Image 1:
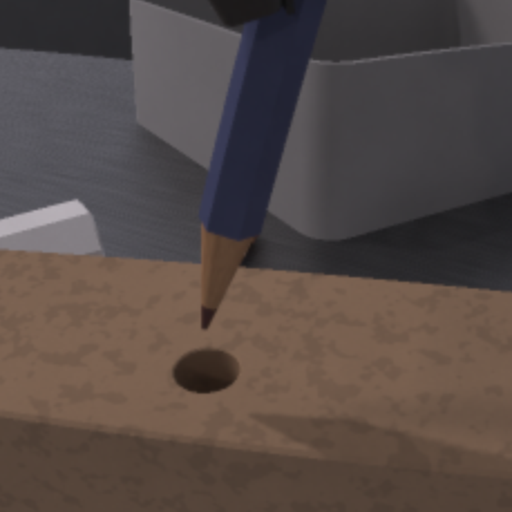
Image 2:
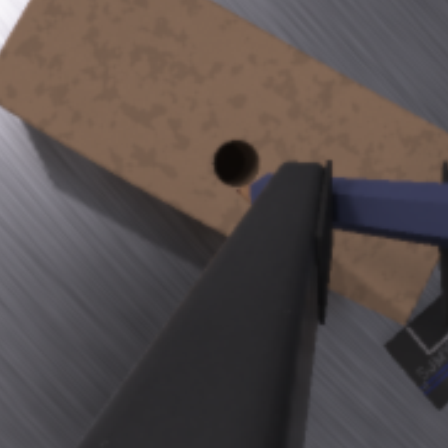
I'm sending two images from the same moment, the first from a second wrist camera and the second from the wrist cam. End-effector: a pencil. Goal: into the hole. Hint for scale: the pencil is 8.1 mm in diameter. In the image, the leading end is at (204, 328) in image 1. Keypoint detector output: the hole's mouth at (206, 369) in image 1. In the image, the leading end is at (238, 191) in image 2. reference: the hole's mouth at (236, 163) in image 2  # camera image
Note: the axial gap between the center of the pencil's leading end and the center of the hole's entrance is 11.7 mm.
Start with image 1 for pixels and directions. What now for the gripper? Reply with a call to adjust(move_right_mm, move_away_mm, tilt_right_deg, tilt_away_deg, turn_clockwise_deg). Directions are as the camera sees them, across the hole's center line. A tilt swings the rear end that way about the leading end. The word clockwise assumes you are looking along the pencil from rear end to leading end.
adjust(-0.3, 5.3, -16, -2, 0)
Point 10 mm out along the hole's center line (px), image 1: (200, 315)
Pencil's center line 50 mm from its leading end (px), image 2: (357, 206)
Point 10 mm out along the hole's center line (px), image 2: (240, 164)
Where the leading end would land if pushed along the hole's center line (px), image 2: (234, 188)
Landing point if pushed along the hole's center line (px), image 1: (211, 393)
